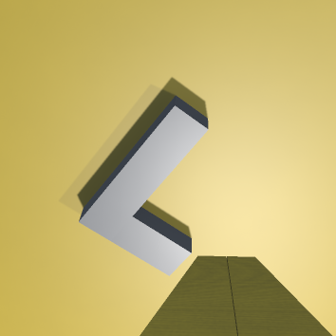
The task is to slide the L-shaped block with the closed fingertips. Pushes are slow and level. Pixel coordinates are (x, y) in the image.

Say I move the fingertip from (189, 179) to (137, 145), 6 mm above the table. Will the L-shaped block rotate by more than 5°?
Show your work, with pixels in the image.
In the image, it goes mostly left.
The center of mass is at (145, 194).
The push's line passes above the center of mass.
Pushing left, above the center of mass, turns it counterclockwise.
Answer: Yes
